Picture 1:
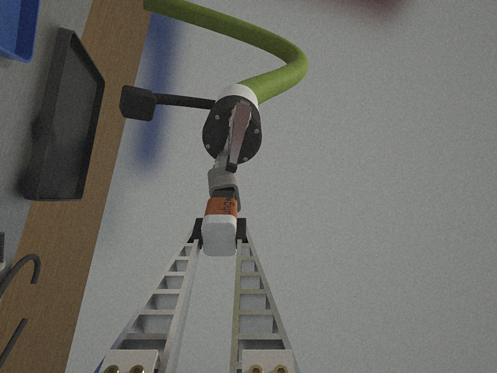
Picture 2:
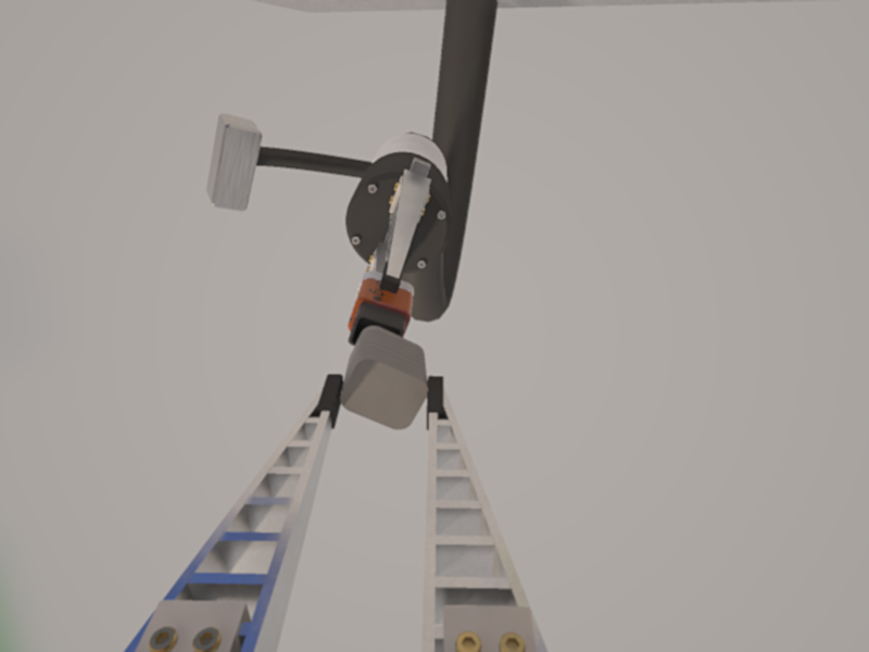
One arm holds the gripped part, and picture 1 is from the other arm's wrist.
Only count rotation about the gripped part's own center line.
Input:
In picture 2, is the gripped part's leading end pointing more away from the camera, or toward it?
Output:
Away
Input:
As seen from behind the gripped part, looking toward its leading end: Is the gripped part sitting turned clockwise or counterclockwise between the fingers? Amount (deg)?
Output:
Clockwise, 27°
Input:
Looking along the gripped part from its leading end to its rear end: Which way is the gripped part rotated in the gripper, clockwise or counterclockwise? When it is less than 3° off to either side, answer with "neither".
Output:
Counterclockwise
